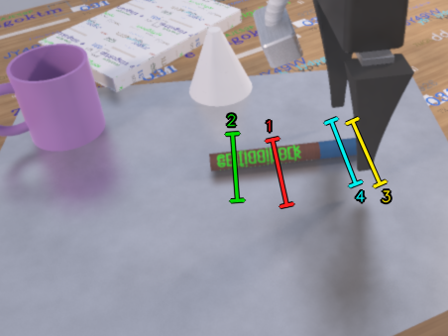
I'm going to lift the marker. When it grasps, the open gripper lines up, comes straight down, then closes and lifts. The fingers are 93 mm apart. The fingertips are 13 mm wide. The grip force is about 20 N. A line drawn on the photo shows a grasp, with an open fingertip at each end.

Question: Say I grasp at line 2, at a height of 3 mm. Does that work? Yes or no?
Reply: Yes
